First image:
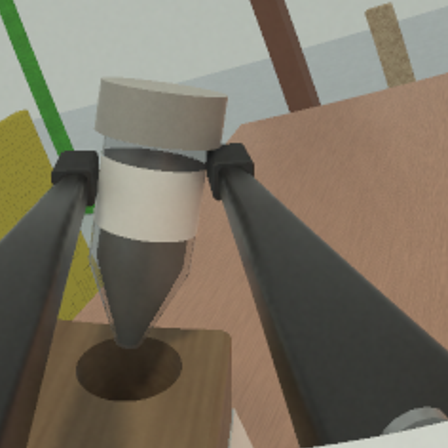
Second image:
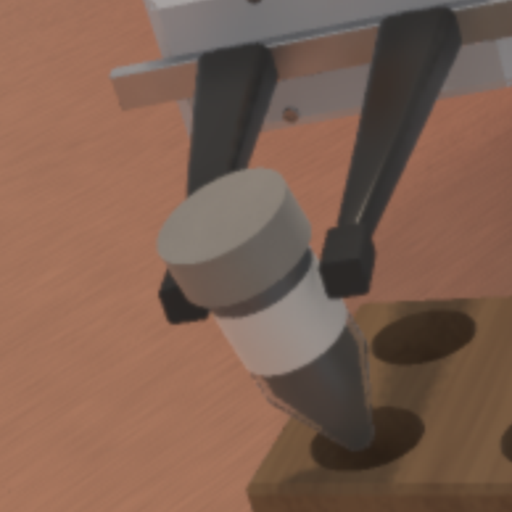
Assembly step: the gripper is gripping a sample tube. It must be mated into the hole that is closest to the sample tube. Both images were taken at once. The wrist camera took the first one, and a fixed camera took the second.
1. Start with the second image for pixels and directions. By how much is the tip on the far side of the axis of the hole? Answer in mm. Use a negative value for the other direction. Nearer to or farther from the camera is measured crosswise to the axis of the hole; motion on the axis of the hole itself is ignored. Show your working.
The second image: tip at (360, 441), hole at (366, 438)
The first image: tip at (128, 343), hole at (128, 366)
Let g be the gap along the axis, d the offset away from the second image's camera, and s the offset to the right in the second image
s ≈ -1.7 mm
In the second image it looks -0.3 mm out along the axis: 0.87 g + 0.5 d = -0.3
In the first image it looks 6.7 mm out along the axis: 0.77 g - 0.63 d - 0.11 s = 6.7
Solving: g = 3.3 mm, d = -6.3 mm
Answer: -6.3
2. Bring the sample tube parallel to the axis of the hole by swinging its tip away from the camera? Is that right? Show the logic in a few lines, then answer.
If it were straight, the sample tube would be seen about 60° from end-on
It's seen about 54° from end-on
Its rear end leans 60 - 54 = 6° towards the camera, so its tip points away from the camera
Answer: No
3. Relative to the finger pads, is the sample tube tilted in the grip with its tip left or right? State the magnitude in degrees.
Right, 11°
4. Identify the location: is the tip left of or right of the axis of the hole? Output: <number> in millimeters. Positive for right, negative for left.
-1.7
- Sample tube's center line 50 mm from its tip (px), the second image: (265, 288)
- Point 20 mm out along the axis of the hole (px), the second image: (348, 367)
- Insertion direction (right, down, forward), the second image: [0.25, 0.89, 0.37]
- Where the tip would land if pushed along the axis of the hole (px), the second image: (363, 452)
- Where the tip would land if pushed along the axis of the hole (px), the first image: (129, 352)
